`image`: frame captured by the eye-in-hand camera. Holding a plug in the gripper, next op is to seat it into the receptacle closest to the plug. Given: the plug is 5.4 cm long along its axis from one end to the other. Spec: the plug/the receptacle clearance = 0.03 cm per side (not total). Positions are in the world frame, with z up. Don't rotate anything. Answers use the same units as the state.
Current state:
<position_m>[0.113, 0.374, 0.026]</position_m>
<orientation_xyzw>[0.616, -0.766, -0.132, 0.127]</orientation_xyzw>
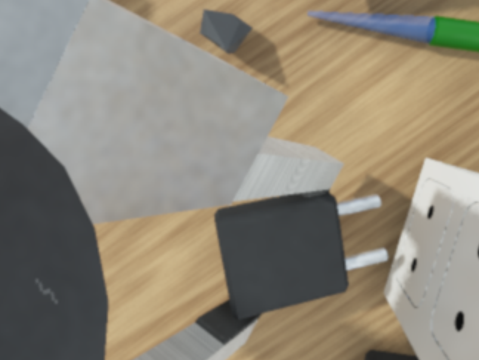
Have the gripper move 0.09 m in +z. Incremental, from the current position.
[0.000, 0.000, 0.090]
